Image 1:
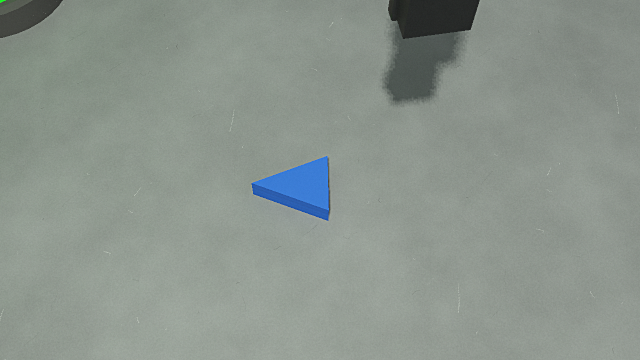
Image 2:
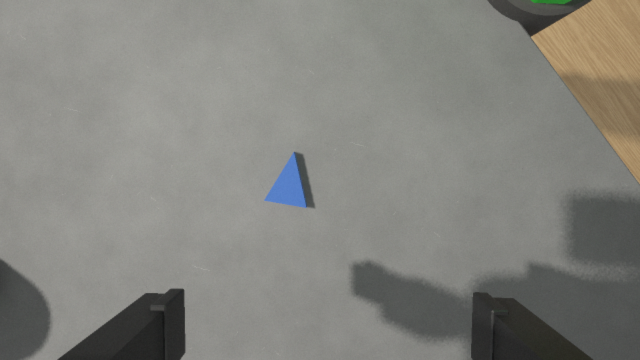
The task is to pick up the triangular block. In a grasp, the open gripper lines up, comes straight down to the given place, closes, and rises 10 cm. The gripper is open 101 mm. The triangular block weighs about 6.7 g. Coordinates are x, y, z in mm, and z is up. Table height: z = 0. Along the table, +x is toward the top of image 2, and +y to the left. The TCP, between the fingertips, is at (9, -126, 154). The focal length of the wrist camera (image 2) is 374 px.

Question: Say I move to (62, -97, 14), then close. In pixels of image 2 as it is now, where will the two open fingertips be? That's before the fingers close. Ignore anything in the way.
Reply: (217, 164) and (357, 165)

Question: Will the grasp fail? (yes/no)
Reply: yes
